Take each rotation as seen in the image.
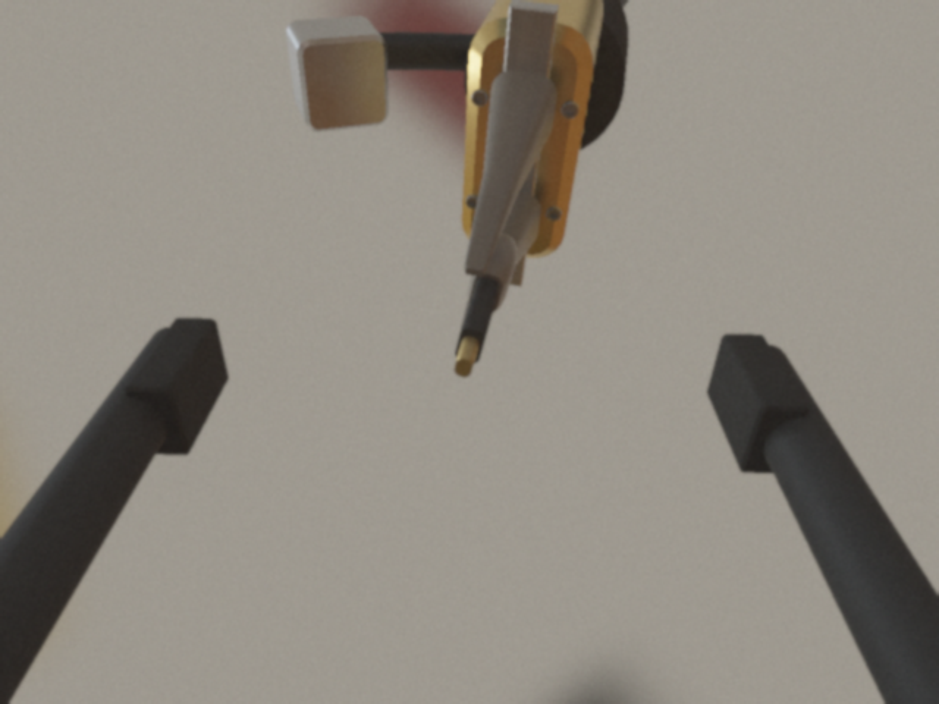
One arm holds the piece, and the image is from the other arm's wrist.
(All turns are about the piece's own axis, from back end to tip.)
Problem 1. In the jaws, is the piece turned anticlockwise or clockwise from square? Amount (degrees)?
8.1 degrees clockwise
